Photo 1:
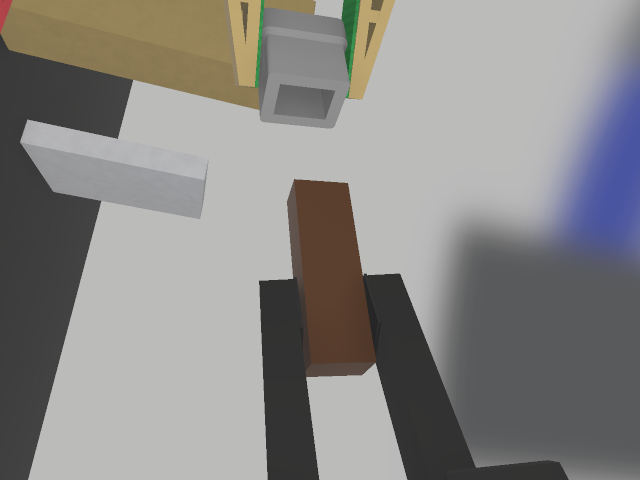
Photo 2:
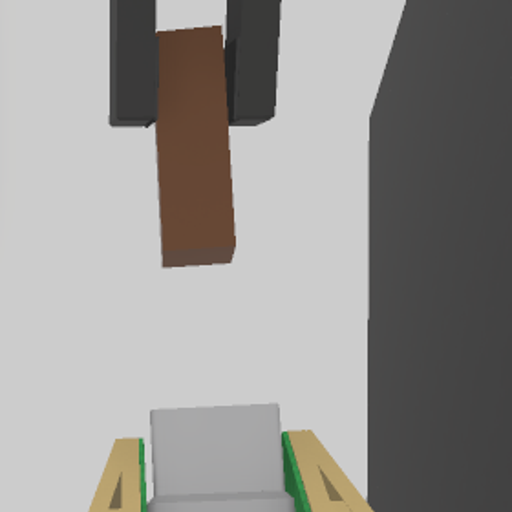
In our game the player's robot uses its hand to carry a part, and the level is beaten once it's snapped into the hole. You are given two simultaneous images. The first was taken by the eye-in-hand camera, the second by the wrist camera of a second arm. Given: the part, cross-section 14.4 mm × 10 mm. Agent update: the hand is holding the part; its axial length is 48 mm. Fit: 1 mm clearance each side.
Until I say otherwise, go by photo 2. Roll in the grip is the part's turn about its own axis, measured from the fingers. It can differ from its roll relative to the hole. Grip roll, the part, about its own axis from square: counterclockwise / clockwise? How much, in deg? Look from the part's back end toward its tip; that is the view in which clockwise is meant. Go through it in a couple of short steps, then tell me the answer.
Across its tip, its midline runs from [162, 259] to [233, 254]
Square in the fingers, that would run from [162, 257] to [232, 256]
So it's rolled about 9° clockwise
Answer: clockwise, 9 degrees
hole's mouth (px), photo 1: [303, 102]
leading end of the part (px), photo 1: [316, 192]
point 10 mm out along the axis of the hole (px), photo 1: [306, 127]
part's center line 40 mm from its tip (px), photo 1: [334, 336]
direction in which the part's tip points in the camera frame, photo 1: [-0.10, -0.86, 0.50]
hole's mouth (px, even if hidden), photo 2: [210, 415]
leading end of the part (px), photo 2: [197, 257]
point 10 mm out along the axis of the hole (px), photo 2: [208, 365]
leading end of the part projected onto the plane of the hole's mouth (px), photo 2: [206, 415]
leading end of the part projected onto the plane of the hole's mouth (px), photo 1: [306, 103]
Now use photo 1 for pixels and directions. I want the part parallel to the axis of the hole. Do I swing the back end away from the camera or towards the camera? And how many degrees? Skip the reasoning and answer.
0 degrees
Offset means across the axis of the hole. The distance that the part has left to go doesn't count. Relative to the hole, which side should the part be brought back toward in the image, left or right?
Left
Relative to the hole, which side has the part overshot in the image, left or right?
Right
